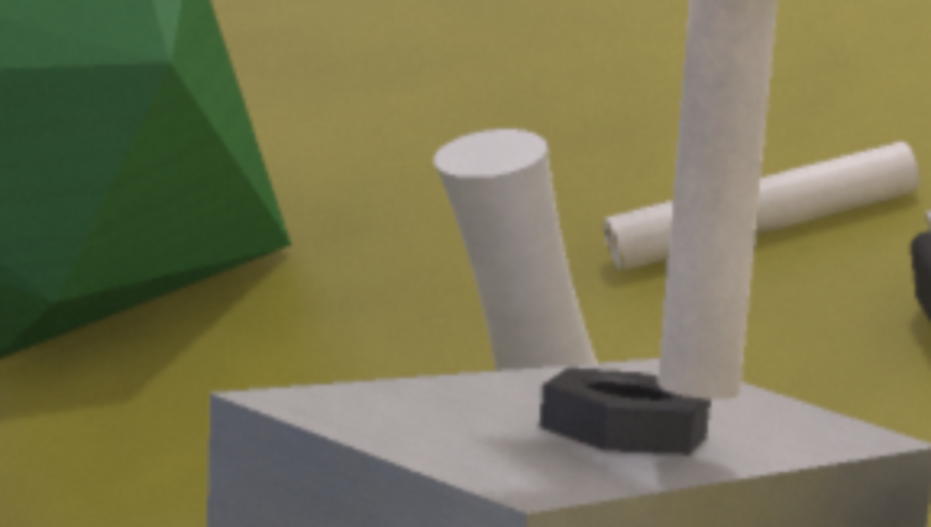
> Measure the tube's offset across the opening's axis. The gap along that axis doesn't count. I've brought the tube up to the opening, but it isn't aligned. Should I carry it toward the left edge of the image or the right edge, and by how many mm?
The left edge, 9.1 mm
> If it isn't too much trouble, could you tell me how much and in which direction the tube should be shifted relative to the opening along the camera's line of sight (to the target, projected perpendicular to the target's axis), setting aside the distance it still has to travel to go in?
11.8 mm away from the camera
